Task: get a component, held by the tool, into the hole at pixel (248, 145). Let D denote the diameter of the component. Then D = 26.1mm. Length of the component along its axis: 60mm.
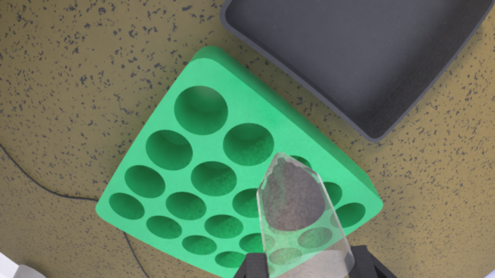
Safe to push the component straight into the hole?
Not yet. Swing the component's tail end 3.0 degrees to the left, pivoting on its tip. Move the component 1.45 cm to the left and 0.21 cm away from the viewer. Then guide it straight in.
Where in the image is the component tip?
x=280, y=157
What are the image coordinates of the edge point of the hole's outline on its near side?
x=245, y=123
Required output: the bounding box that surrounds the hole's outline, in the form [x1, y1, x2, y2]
[222, 122, 274, 166]
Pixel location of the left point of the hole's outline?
x=223, y=148
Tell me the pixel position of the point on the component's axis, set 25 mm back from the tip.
x=291, y=195
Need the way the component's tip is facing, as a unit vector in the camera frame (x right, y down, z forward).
[-0.05, -0.52, 0.86]
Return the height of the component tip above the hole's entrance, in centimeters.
1.64 cm
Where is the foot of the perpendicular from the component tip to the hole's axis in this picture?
x=249, y=165
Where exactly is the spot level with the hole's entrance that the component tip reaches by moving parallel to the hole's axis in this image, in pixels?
x=276, y=138
